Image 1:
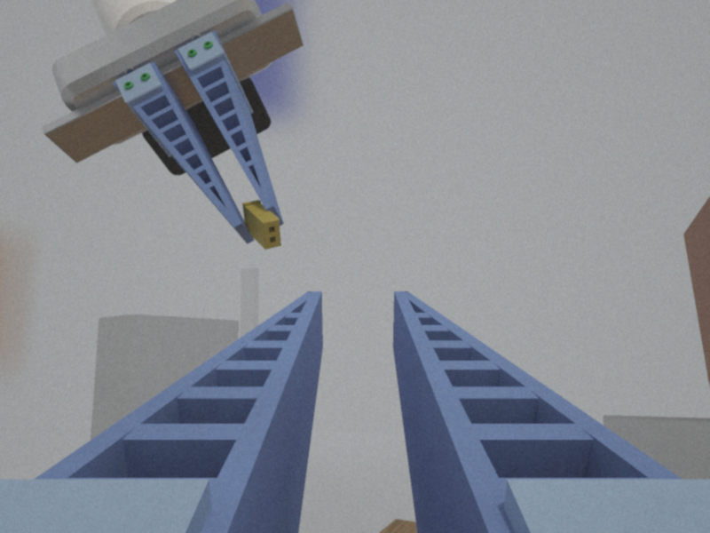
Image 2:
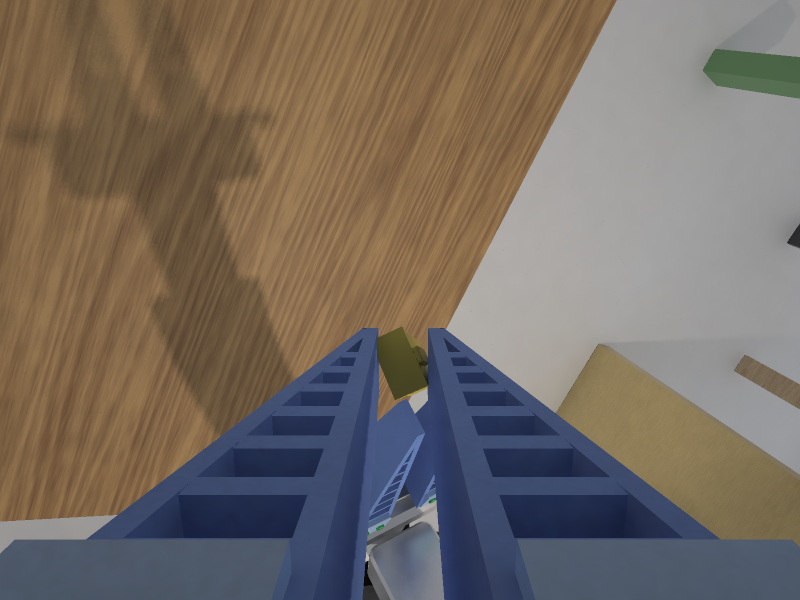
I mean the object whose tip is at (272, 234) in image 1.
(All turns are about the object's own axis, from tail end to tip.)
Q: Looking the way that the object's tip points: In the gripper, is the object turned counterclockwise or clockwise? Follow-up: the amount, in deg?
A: Counterclockwise, 24°

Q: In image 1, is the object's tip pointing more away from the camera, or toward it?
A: Toward
